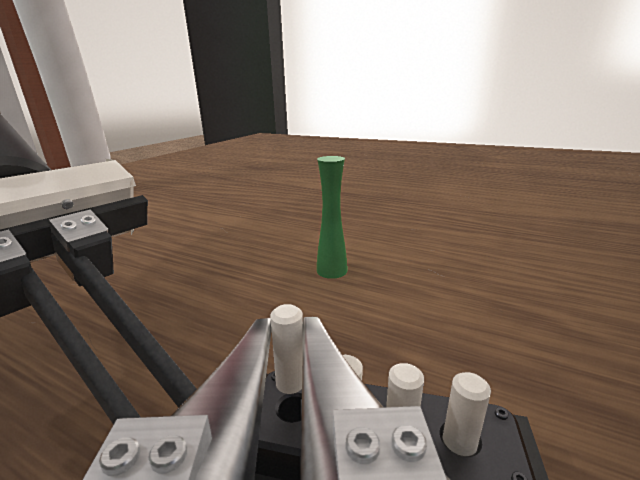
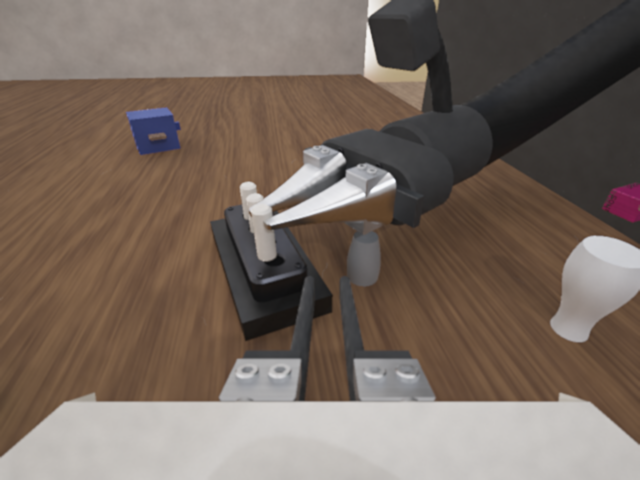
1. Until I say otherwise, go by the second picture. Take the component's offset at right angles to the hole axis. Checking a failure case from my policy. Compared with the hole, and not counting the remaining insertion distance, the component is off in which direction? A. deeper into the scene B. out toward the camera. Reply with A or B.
B

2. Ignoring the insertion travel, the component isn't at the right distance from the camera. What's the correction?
Move it farther from the camera.

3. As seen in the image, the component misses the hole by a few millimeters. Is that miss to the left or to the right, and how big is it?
To the left, 4.2 mm

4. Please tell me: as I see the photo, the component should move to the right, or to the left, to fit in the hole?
To the right

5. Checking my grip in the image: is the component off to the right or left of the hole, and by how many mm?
Left, 4.2 mm
